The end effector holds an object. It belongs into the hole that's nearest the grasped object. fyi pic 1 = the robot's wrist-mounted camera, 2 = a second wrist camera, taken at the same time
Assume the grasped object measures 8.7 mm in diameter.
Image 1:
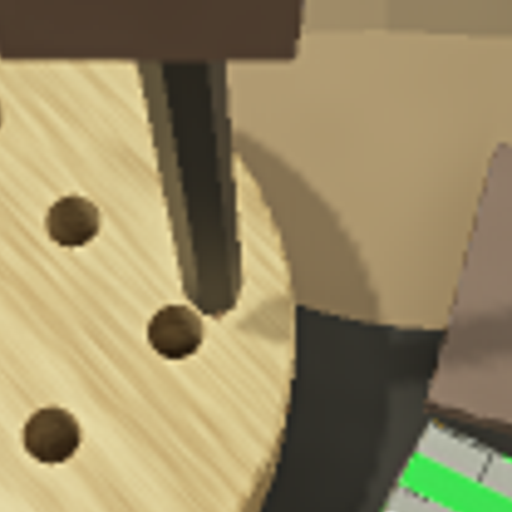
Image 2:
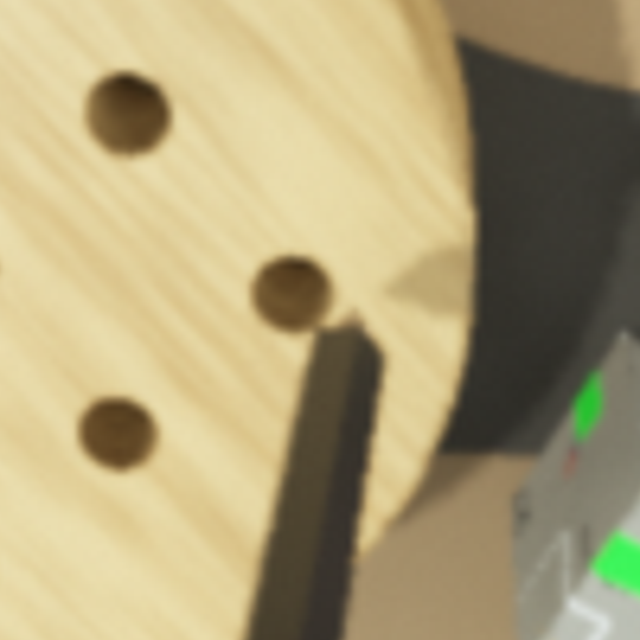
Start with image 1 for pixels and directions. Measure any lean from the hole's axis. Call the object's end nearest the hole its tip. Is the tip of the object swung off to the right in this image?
Yes.
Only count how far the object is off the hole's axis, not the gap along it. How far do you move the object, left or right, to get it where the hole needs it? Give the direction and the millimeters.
6.7 mm left
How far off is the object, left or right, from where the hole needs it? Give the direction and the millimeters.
6.7 mm right
